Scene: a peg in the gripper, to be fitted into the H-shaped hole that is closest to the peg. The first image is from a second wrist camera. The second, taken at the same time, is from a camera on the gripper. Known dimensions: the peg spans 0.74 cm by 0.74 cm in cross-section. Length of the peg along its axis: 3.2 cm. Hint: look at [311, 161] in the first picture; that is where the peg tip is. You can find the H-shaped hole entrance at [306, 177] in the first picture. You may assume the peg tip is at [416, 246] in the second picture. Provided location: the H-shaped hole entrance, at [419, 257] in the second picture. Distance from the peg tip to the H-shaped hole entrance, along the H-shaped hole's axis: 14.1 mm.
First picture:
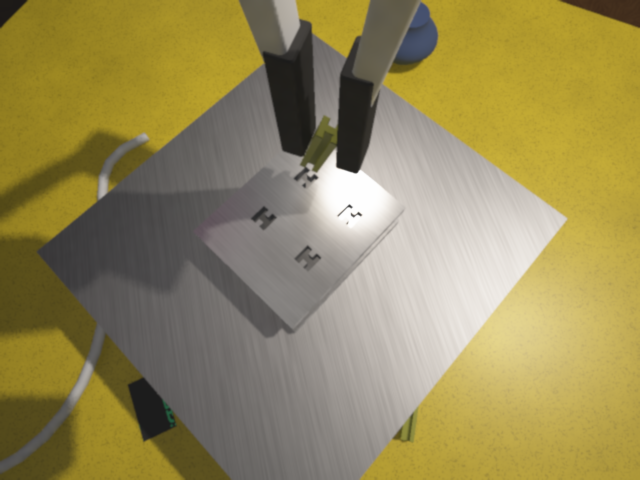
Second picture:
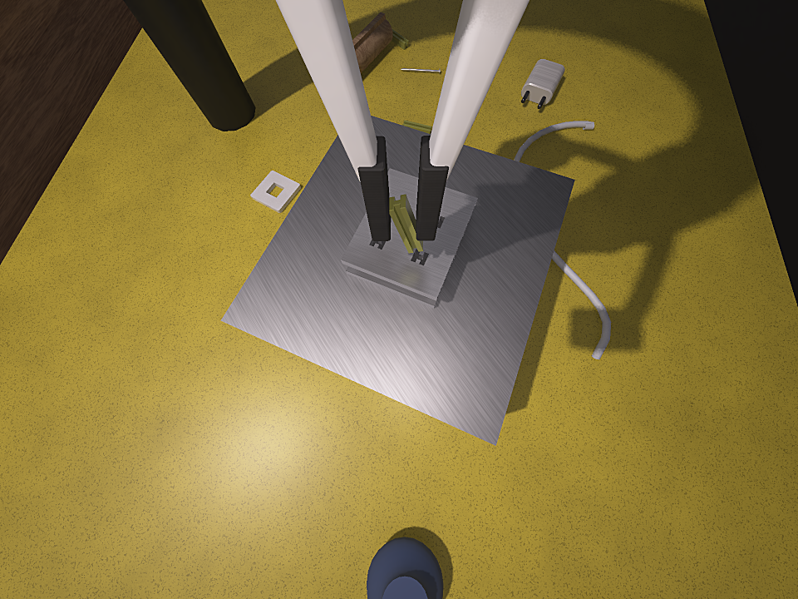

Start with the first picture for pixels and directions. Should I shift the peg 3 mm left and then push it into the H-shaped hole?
Not yet. Swing the peg's top 12 deg left and 14 deg away from the camera, pivoting on its tip. Twist it 23 deg clockwise, as seen from its top. Then make that move, and push it straight in.
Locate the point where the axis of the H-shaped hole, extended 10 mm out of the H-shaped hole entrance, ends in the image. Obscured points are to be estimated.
[304, 166]
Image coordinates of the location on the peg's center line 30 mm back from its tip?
[329, 132]
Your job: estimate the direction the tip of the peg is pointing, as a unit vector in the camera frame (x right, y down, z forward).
[-0.21, 0.10, 0.97]
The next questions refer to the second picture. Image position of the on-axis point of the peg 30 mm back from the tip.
[398, 205]
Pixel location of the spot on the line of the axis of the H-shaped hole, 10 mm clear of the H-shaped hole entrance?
[420, 248]
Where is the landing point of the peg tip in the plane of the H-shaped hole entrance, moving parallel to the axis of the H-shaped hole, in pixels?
[415, 258]
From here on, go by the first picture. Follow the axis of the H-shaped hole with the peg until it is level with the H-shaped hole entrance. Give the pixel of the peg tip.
[312, 177]
